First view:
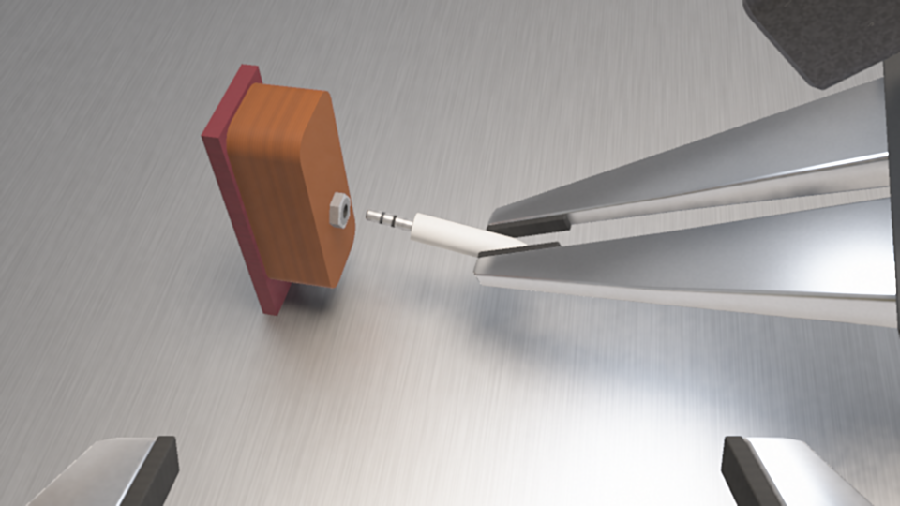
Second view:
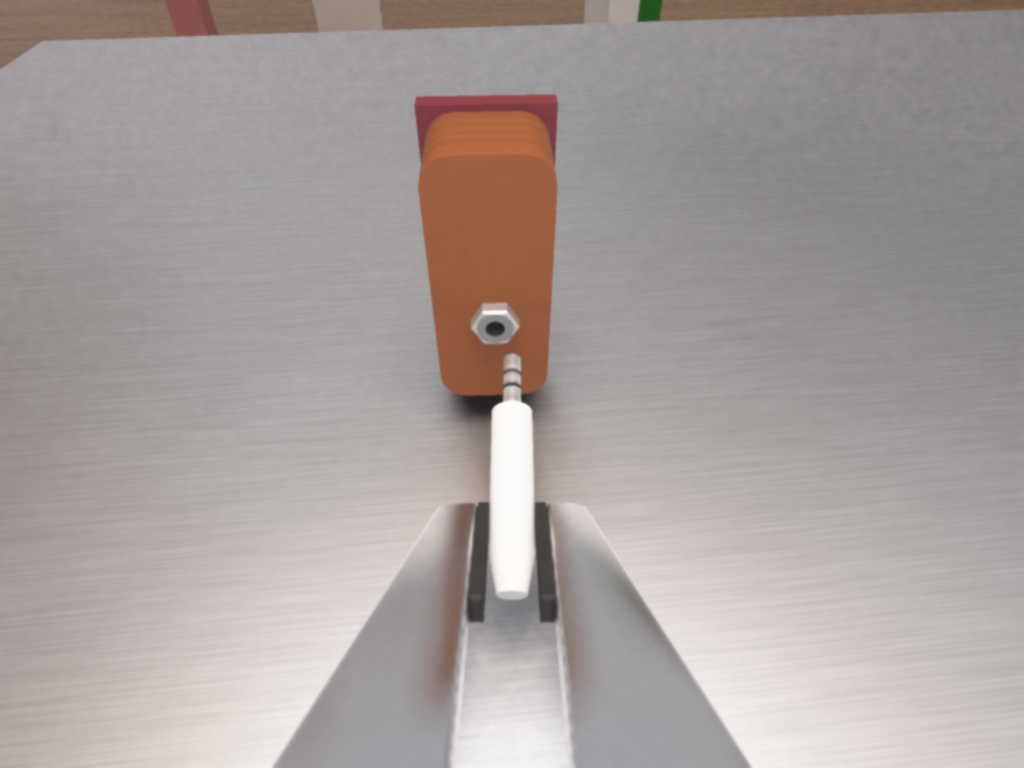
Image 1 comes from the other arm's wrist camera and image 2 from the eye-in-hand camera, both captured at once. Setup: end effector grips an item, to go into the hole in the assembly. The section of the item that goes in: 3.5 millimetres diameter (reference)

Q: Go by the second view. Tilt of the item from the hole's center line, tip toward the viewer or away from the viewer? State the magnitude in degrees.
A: 9° toward
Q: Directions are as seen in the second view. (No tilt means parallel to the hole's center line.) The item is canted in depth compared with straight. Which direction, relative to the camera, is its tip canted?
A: Toward the camera
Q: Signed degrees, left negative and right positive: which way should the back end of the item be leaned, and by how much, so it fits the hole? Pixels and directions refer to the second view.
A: +2°
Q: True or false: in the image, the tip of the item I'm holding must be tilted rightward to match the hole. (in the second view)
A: False
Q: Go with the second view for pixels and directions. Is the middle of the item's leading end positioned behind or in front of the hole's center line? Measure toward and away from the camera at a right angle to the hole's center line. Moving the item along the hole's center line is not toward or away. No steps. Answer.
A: Behind
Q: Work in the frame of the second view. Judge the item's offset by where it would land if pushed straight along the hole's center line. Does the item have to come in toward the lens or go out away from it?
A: in
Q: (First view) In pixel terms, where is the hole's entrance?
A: [345, 211]
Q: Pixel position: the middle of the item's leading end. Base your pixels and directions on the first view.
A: [366, 213]
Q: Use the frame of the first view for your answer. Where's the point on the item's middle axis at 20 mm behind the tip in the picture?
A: [434, 231]
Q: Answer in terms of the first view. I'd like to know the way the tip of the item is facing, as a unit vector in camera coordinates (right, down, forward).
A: [-0.96, -0.26, 0.08]
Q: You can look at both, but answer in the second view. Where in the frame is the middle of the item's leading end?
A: [512, 357]
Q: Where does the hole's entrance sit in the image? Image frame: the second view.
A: [495, 328]
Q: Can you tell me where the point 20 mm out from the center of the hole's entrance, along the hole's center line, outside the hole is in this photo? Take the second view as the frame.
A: [496, 397]
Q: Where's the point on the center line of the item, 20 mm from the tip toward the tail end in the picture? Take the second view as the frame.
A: [512, 439]
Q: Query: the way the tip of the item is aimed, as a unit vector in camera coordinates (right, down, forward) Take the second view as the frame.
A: [0.00, -0.81, 0.59]
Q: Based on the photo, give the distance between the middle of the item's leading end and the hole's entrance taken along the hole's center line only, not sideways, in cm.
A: 0.48
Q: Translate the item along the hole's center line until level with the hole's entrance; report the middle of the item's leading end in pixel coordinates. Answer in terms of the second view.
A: [511, 342]
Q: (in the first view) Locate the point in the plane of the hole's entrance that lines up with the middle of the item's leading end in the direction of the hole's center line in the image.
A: [350, 211]
